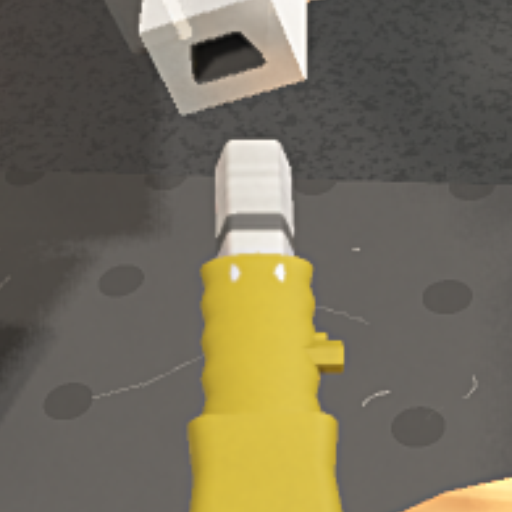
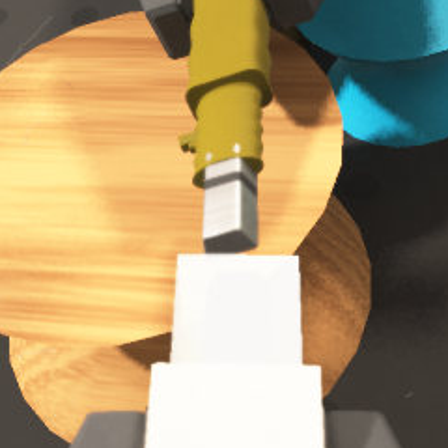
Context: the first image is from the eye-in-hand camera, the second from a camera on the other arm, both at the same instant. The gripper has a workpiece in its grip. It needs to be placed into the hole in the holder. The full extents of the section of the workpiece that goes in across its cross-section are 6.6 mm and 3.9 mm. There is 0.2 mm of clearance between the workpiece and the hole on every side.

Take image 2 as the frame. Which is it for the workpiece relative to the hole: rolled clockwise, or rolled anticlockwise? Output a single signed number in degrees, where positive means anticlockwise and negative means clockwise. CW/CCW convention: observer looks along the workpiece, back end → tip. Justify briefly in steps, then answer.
Across its tip, its midline runs from [200, 251] to [253, 236]
Matched to the hole, that would run from [198, 244] to [255, 244]
So it's rolled about 21° clockwise
=> -21
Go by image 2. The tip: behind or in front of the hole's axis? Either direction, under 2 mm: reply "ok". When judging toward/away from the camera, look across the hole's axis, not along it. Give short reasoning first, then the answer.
Image 2: tip at [226, 244], hole at [238, 283]
Image 1: tip at [252, 155], hole at [223, 56]
Let g be the gap along the axis, d the offset away from image 2's camera, and s the offset to the right in image 2
s ≈ -1.3 mm
In image 2 it looks 4.4 mm out along the axis: 0.8 g - 0.6 d = 4.4
In image 1 it looks 7.9 mm out along the axis: 0.59 g + 0.72 d + 0.36 s = 7.9
Solving: g = 8.8 mm, d = 4.4 mm
=> Behind
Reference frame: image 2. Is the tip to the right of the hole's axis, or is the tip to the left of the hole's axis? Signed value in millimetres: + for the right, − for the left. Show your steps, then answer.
Tip at [226, 244], hole at [238, 283]
Gap along the axis ≈ 8.9 mm
Pushed straight in, it lands at [224, 307]
Its miss has a component of 12.7 px to the left
Scale that way ≈ 9.43 px/mm
Offset = 12.7 / 9.43 = 1.3 mm
=> -1.3
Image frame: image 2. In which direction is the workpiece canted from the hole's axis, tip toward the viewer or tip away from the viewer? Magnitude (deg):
Toward, 7 degrees
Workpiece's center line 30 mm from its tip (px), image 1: [263, 450]
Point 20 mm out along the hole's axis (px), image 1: [212, 210]
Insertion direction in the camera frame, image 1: [0.01, -0.79, 0.61]
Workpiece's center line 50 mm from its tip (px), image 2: [230, 15]
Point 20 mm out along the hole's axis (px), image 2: [240, 147]
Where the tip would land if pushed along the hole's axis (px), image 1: [255, 90]
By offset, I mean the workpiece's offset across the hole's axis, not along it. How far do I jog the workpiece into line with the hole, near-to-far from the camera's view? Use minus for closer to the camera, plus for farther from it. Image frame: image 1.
-3.4 mm
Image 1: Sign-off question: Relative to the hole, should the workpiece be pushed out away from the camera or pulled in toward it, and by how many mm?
In toward the camera, 3.4 mm
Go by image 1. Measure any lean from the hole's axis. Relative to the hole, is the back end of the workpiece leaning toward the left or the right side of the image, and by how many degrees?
Toward the right side, 4 degrees
